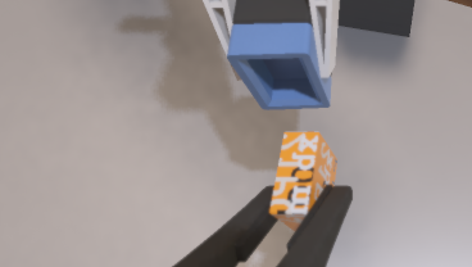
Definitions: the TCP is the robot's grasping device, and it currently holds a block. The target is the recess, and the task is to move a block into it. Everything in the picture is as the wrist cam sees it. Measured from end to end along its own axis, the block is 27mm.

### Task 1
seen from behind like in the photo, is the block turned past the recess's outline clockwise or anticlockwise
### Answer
anticlockwise
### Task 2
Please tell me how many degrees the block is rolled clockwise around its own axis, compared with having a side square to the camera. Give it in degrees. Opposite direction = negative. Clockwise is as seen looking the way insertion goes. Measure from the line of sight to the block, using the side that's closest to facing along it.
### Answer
-19.6
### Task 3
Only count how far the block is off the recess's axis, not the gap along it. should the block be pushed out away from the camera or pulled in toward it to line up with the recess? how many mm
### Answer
pushed out away from the camera, 11 mm
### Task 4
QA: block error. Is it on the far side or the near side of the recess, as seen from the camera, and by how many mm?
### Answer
Near side, 11 mm
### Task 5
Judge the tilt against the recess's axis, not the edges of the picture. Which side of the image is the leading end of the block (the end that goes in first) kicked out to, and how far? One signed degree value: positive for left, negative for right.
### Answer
-4.4°
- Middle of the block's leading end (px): (312, 145)
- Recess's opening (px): (283, 84)
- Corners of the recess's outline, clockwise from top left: (244, 62), (297, 61), (316, 102), (271, 104)
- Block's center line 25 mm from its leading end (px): (301, 216)
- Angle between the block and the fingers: 45.7°
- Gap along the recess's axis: 30 mm
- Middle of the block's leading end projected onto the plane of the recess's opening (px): (317, 72)
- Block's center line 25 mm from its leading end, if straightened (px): (308, 216)
